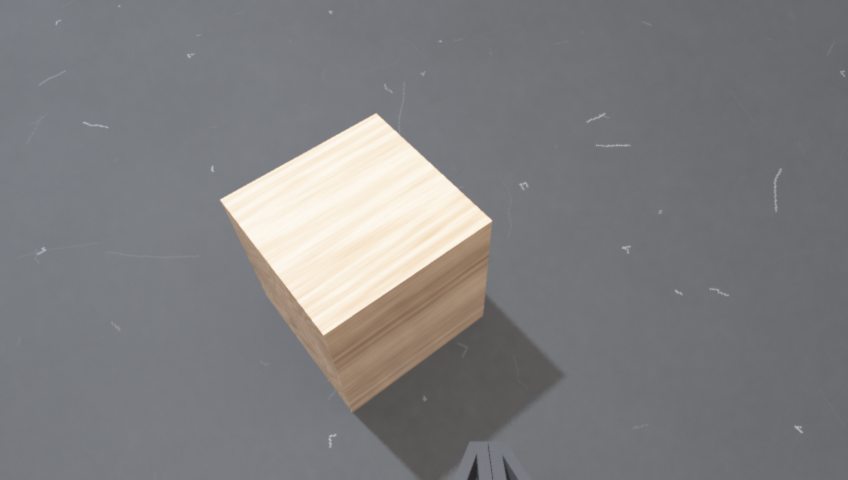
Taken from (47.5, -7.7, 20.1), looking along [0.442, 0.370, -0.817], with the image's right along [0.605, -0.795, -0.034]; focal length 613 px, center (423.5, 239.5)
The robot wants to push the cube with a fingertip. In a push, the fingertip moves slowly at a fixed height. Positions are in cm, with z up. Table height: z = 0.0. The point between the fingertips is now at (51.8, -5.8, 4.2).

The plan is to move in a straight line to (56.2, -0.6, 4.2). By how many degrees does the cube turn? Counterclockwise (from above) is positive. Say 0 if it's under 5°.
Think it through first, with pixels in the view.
The push goes from (487, 451) to (428, 237).
In the view, it goes mostly up.
The center of mass is at (364, 263). Projected to the push's height, it's at (359, 240).
The push's line passes right of the center of mass.
Pushing up, right of the center of mass, turns it counterclockwise.
Answer: 23
